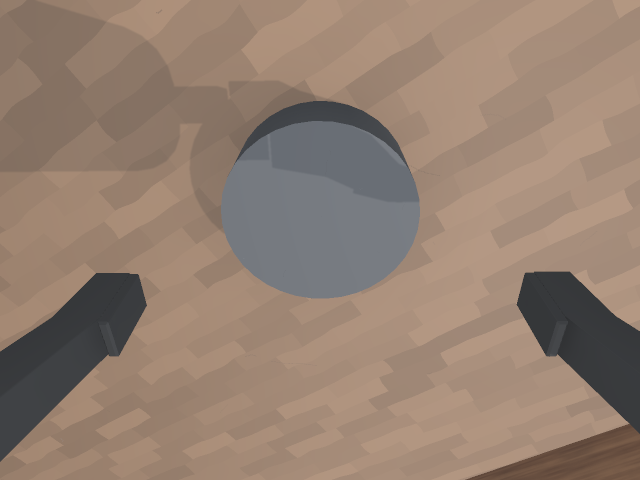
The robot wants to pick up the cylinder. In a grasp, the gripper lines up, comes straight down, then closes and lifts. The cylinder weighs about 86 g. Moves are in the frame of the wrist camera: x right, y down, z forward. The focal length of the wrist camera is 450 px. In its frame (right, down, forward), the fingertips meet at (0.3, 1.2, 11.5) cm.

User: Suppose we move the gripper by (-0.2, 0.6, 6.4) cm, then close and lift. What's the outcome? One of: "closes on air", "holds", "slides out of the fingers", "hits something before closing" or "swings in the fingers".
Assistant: slides out of the fingers

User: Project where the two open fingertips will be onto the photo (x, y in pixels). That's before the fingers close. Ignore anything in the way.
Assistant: (202, 287) and (443, 287)
